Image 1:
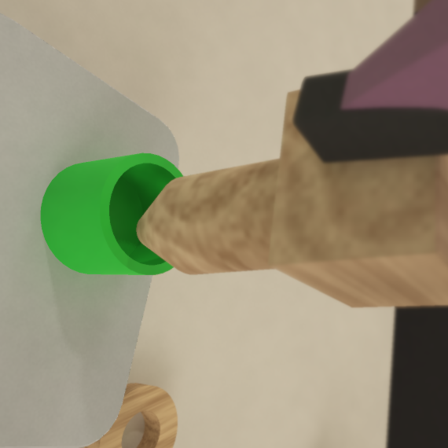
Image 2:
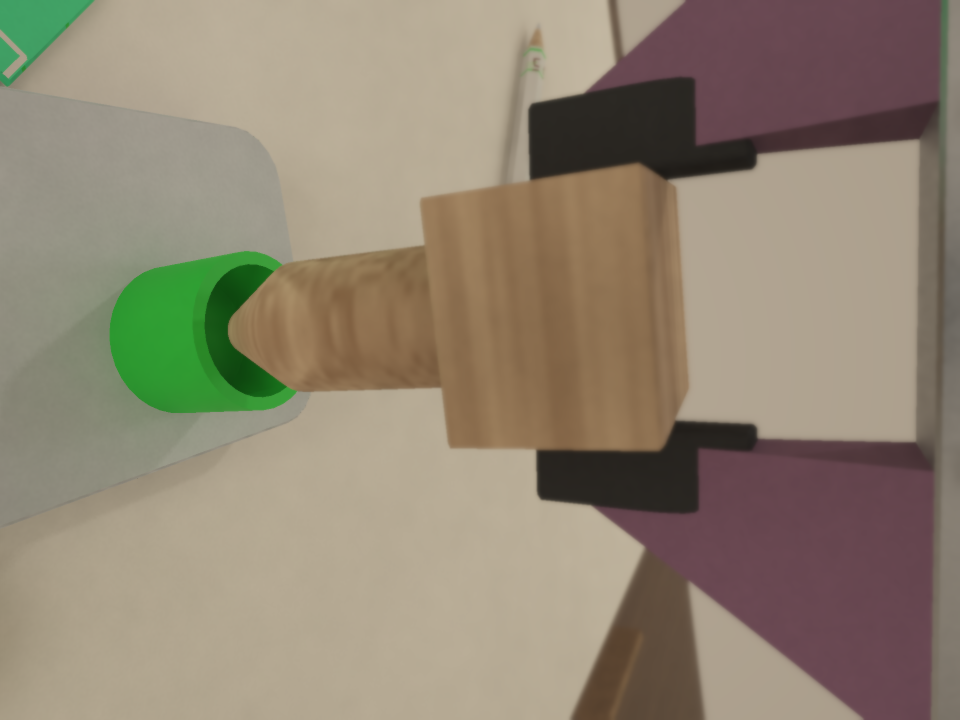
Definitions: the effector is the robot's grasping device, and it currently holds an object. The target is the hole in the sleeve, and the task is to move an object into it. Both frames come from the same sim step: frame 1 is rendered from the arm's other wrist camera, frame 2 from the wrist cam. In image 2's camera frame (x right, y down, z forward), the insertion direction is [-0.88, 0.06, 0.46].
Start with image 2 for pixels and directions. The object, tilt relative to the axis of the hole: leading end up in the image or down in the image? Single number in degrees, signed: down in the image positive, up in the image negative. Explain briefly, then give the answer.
Leading end at [242, 331]
50 mm back along its center line: [527, 309]
If it were straight, that would be at [516, 300]
The difference has a component of 10.4 px down in the image
At about 7.5 px/mm, that's 10.4 / 7.5 = 1.4 mm
Its rear end leans asin(1.4 / 50) = 2° that way, so its leading end points up in the image
So: -2
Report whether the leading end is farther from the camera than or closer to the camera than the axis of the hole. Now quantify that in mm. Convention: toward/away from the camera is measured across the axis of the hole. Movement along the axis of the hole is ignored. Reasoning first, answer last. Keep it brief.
Image 2: leading end at [242, 331], hole at [260, 330]
Image 1: leading end at [148, 231], hole at [152, 214]
Let g be the gap along the axis, d the offset away from image 2's camera, and s the offset downward in image 2
s ≈ -0.2 mm
In image 2 it looks -2.7 mm out along the axis: 0.7 g + 0.72 d = -2.7
In image 1 it looks 3.6 mm across the axis (down is positive): -0.89 d + 0.45 s = 3.6
Solving: g = 0.4 mm, d = -4.1 mm
So: 4.1 mm closer
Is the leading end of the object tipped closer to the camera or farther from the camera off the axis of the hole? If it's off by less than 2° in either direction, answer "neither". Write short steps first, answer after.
If it were straight, the object would be seen about 43° from end-on
It's seen about 47° from end-on
Its rear end leans 47 - 43 = 4° farther from the camera, so its leading end points closer to the camera
So: closer
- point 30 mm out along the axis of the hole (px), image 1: [259, 206]
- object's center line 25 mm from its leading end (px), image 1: [240, 219]
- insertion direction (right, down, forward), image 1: [-0.86, 0.03, 0.52]
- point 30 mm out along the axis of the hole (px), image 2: [404, 314]
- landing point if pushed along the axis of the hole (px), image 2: [241, 331]
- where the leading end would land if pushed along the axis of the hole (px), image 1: [146, 231]
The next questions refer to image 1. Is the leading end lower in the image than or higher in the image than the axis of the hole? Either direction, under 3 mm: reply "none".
lower
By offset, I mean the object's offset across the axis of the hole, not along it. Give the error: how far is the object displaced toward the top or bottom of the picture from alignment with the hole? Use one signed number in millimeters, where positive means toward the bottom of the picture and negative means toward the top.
+3.7 mm
